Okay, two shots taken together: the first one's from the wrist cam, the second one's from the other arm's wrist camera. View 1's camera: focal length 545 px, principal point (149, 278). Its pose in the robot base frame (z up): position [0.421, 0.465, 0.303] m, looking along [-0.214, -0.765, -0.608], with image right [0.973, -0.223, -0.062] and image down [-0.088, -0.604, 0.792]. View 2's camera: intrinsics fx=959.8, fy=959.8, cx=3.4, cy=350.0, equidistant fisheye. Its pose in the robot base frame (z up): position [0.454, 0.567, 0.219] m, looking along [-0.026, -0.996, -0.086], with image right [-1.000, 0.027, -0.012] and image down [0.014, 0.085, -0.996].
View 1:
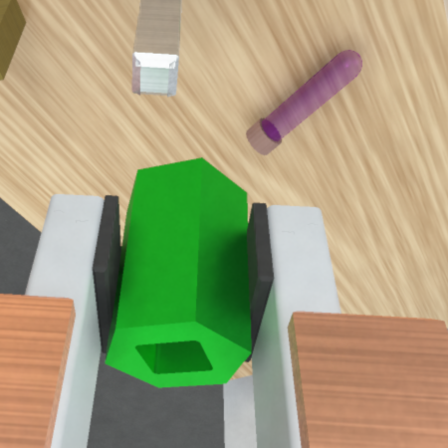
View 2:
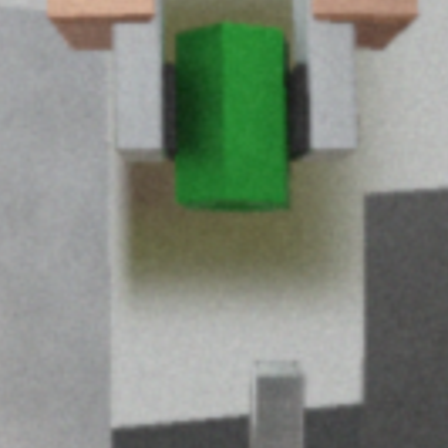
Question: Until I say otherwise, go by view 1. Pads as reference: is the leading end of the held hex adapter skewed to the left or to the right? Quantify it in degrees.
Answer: right, 1 degree
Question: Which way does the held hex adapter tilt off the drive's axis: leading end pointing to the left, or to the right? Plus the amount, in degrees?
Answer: right, 1 degree
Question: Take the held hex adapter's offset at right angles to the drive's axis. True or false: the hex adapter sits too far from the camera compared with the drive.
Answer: True
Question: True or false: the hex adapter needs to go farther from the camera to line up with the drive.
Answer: False
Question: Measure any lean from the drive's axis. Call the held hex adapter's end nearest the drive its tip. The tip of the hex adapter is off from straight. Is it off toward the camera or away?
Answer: toward
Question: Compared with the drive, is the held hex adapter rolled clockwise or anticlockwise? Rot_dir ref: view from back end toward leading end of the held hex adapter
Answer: anticlockwise
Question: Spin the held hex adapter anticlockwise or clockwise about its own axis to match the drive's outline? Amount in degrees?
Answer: clockwise, 20 degrees
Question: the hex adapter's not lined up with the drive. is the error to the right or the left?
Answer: to the right
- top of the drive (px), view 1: (154, 80)
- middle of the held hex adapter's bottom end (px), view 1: (184, 201)
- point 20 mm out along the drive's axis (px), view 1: (148, 141)
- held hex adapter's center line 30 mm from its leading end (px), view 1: (175, 345)
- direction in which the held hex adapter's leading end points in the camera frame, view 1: [0.08, -0.82, 0.57]
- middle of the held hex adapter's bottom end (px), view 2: (234, 207)
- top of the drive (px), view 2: (277, 362)
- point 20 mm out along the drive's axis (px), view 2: (277, 249)
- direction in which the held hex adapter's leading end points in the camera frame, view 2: [-0.02, 1.00, 0.05]
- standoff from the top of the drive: 28.0 mm
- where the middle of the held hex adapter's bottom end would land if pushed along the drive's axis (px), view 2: (235, 358)
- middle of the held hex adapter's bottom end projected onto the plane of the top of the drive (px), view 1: (187, 110)
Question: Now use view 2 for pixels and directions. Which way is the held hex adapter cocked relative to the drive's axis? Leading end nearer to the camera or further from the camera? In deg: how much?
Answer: nearer, 3 degrees
